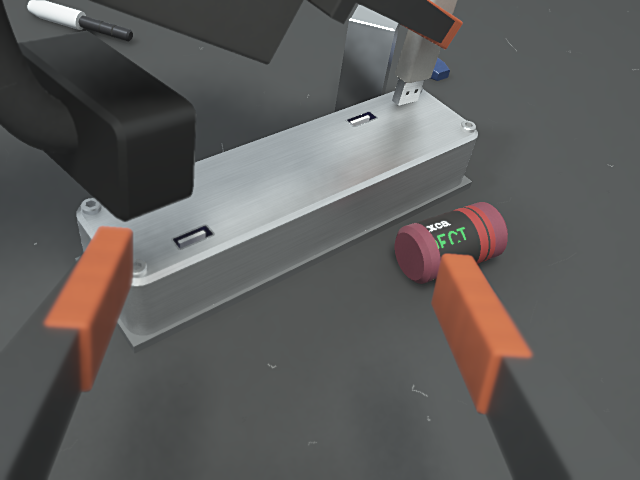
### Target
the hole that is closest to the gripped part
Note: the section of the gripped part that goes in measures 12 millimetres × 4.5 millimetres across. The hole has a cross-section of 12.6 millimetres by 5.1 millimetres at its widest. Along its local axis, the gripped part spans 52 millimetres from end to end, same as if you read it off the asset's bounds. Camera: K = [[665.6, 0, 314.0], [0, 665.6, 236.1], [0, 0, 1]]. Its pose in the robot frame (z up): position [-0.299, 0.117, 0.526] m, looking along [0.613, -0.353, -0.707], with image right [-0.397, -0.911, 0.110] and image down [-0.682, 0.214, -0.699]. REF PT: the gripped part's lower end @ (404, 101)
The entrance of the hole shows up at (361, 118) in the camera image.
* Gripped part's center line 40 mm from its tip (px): (433, 12)
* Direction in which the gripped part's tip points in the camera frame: [-0.20, 0.74, 0.65]
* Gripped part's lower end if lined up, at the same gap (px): (362, 117)
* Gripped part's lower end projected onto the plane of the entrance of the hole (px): (404, 102)
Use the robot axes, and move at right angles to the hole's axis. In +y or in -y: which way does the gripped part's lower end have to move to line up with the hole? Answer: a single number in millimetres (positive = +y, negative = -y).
23.7
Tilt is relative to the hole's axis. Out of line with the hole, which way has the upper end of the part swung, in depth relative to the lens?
Away from the lens
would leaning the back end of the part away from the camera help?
no
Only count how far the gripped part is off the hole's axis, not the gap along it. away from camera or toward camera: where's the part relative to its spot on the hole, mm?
away from camera, 18.5 mm
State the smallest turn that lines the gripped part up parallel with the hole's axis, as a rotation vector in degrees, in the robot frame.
[-6, -2, 0]
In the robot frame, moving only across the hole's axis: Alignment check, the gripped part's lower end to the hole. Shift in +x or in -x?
-x
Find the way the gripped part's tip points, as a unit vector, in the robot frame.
[-0.03, 0.11, -0.99]
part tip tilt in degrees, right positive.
-4
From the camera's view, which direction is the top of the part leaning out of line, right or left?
Right
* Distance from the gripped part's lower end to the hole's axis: 24.5 mm
